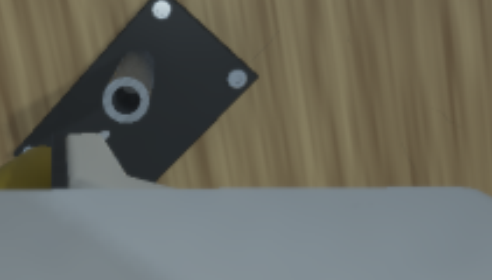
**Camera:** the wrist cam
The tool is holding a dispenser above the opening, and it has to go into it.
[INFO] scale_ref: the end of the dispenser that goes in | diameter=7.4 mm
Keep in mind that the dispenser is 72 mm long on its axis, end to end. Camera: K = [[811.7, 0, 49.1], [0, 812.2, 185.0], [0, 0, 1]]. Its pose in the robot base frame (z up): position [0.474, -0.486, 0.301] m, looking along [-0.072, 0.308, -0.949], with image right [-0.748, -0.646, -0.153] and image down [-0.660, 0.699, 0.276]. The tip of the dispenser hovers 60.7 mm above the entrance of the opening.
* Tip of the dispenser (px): (106, 133)
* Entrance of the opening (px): (125, 100)
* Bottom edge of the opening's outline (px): (125, 114)
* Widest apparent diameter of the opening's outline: 29 px
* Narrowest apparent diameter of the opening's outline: 29 px
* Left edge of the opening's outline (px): (111, 99)
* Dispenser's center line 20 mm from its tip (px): (75, 155)
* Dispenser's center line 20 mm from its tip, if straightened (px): (97, 156)
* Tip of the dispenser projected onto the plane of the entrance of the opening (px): (125, 86)

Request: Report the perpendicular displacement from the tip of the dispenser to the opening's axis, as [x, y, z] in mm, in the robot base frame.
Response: [-2.8, 2.7, 0.0]

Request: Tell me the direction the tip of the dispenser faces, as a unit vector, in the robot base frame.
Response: [-0.15, -0.13, -0.98]

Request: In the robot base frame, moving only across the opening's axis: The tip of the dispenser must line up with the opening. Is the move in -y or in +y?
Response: +y

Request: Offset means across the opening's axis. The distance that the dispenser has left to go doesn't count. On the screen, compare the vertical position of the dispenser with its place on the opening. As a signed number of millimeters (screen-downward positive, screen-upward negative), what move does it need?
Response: +3.8 mm

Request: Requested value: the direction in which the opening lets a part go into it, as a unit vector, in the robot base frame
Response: [0.00, 0.00, -1.00]

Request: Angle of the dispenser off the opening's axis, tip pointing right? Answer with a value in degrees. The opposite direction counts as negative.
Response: 12

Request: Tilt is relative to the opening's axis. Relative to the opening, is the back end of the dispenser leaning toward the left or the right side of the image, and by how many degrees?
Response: Toward the left side, 12 degrees
